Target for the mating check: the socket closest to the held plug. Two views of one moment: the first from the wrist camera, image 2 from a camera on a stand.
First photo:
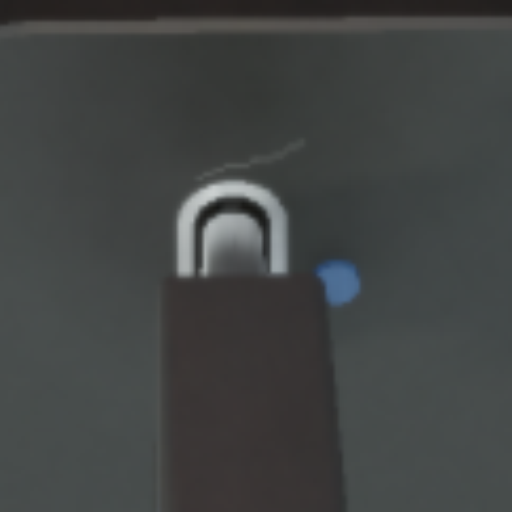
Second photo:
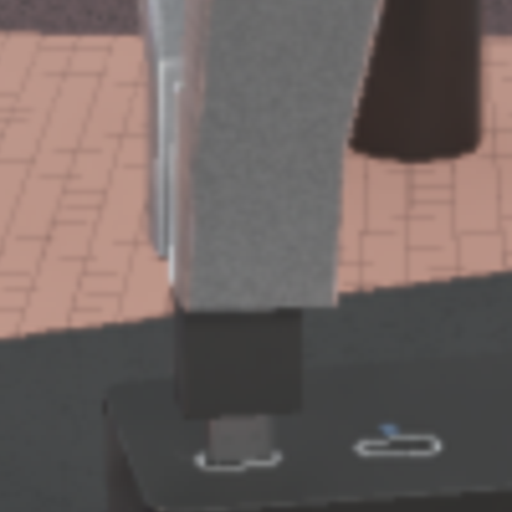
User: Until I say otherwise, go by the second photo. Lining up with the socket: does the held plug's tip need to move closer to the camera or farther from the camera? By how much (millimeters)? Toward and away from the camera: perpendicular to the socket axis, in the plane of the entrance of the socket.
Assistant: 0 mm
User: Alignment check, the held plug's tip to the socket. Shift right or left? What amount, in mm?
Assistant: 0 mm
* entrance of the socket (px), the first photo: (231, 279)
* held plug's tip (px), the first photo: (231, 286)
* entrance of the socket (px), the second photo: (238, 459)
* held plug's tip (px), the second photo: (239, 457)
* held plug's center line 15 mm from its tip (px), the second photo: (238, 346)
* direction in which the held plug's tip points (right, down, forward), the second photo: [0.06, 0.96, 0.26]
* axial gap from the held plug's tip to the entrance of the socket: 0 mm
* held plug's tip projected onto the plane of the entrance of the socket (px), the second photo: (239, 459)
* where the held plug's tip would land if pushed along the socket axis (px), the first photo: (230, 283)
